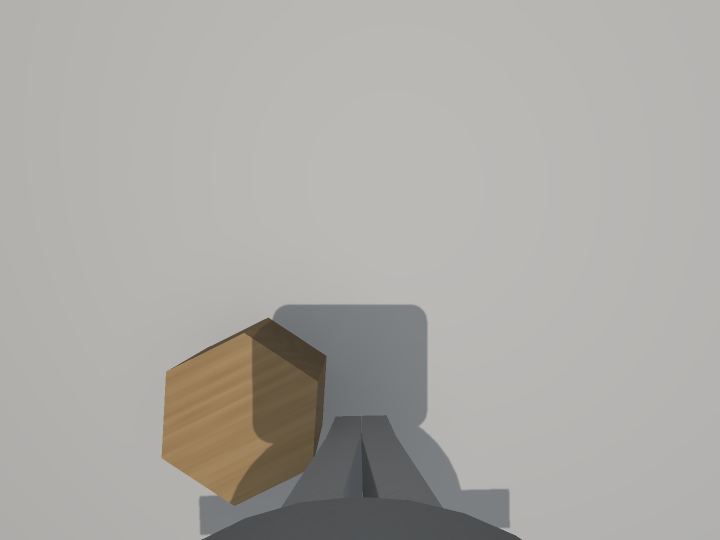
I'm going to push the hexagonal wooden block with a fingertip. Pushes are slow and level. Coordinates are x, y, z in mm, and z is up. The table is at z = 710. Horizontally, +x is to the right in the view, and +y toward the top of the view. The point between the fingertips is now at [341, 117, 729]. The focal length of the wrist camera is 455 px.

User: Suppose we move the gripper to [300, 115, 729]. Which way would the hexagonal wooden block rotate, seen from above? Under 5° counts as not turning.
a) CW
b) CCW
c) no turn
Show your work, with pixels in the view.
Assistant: The push goes from [361, 447] to [249, 453].
In the view, it goes mostly left.
The center of mass is at [253, 401].
The push's line passes below the center of mass.
Pushing left, below the center of mass, turns it clockwise.
Answer: a
